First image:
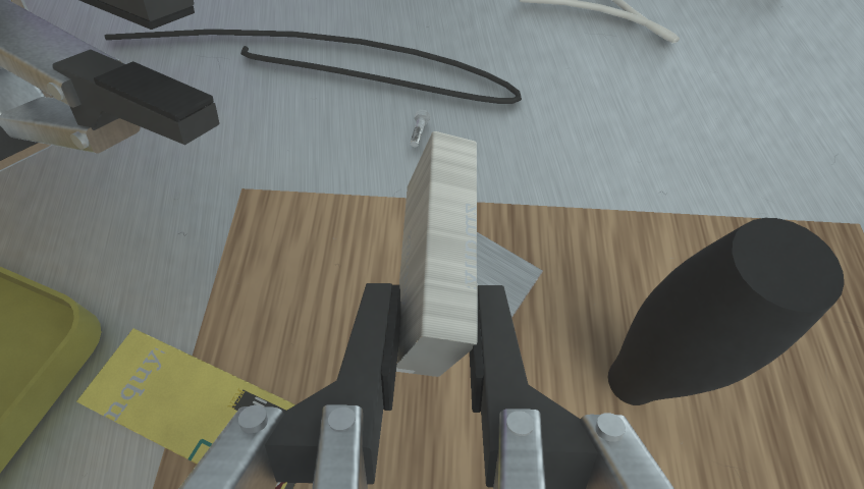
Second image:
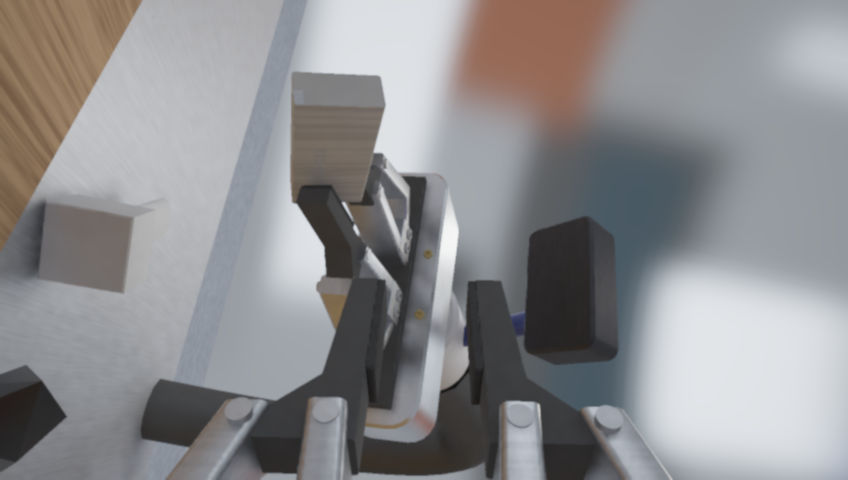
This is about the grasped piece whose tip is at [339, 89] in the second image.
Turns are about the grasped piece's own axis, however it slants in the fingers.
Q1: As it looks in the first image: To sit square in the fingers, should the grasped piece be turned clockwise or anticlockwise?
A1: anticlockwise
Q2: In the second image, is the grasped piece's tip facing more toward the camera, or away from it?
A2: toward
